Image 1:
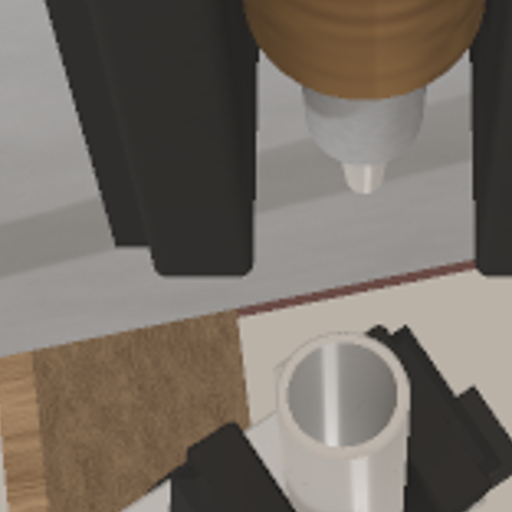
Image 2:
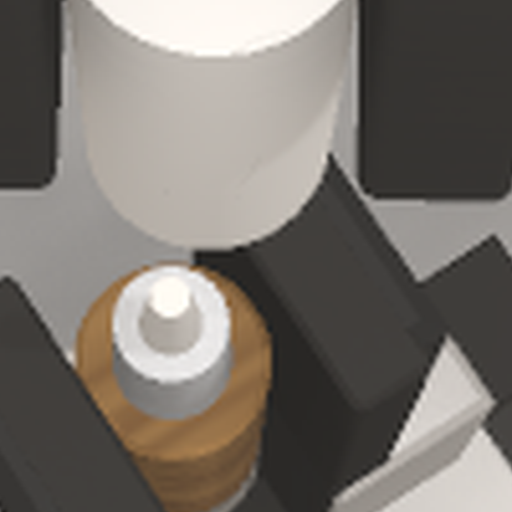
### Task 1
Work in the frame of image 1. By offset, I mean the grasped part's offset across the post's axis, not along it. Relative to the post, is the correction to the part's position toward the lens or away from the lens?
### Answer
Away from the lens
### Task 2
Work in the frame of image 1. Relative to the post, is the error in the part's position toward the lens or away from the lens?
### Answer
Toward the lens
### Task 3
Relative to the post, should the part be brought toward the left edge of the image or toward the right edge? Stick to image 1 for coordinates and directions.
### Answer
It should be brought toward the right edge.
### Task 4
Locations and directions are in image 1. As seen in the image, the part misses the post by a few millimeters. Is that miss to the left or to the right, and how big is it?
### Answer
To the left, 2.0 mm
